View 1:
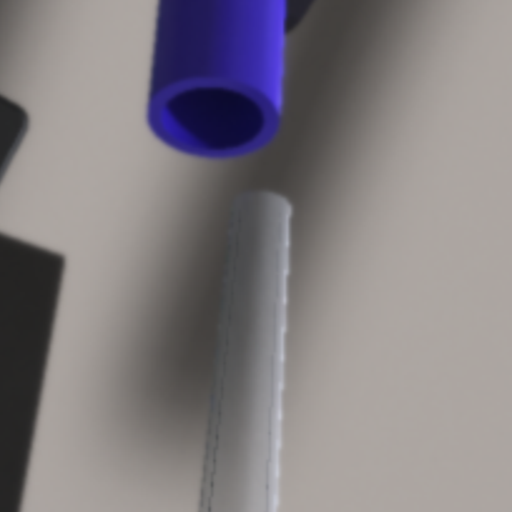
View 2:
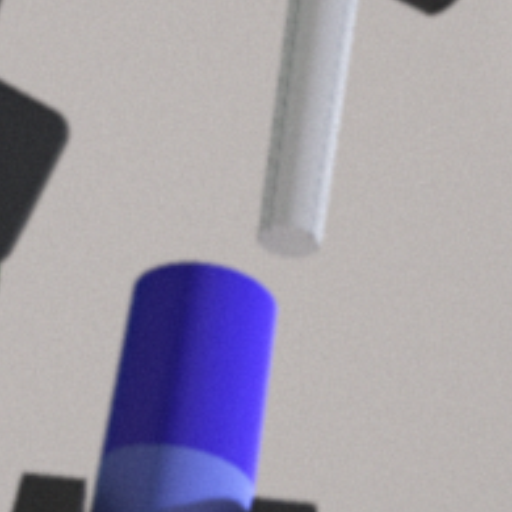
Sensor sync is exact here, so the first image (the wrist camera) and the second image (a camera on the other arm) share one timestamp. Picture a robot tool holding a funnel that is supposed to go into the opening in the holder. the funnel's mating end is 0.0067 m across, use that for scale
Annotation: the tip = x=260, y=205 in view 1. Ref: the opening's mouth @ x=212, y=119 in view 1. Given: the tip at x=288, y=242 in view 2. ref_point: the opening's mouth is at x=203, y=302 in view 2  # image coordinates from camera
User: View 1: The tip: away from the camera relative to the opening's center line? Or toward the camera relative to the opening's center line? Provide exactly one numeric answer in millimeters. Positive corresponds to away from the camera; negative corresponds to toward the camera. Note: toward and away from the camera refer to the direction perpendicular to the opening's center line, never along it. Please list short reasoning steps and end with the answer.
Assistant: View 1: tip at x=260, y=205, opening at x=212, y=119
View 2: tip at x=288, y=242, opening at x=203, y=302
Let g be the gap along the axis, d the offset away from view 1's camera, and s the offset to the right in view 1
s ≈ 5.0 mm
In view 1 it looks 7.7 mm out along the axis: 0.8 g + 0.61 d - 0.01 s = 7.7
In view 2 it looks 6.4 mm across the axis (right is positive): 0.46 d + 0.89 s = 6.4
Solving: g = 6.5 mm, d = 4.2 mm
=> +4.2

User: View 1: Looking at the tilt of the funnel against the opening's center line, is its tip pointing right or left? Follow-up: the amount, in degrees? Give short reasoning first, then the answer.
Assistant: Tip at x=260, y=205
20 mm back along its center line: x=246, y=401
If it were straight, that would be at x=251, y=395
The difference has a component of 4.6 px left
At about 11.53 px/mm, that's 4.6 / 11.53 = 0.4 mm
Its back end leans asin(0.4 / 20) = 1° that way, so its tip points right
=> 1° right

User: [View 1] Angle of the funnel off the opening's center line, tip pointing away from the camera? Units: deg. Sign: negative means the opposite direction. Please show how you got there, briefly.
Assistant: If it were straight, the funnel would be seen about 56° from end-on
It's seen about 59° from end-on
Its back end leans 59 - 56 = 3° away from the camera, so its tip points toward the camera
=> -3
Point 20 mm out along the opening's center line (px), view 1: x=199, y=302
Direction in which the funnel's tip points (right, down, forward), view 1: [0.10, -0.88, 0.46]
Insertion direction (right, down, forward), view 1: [0.09, -0.85, 0.51]
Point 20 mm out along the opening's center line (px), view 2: x=232, y=121
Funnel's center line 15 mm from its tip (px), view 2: x=308, y=103
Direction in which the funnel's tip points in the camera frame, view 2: [-0.18, 0.83, -0.53]
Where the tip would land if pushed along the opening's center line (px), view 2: x=280, y=304
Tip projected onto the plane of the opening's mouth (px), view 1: x=263, y=149

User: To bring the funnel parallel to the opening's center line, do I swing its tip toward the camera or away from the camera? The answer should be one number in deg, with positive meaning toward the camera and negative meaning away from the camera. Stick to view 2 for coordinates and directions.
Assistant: +4

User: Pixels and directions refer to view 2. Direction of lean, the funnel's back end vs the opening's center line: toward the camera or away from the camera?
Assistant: Toward

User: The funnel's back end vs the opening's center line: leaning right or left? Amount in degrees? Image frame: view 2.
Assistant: 1° right
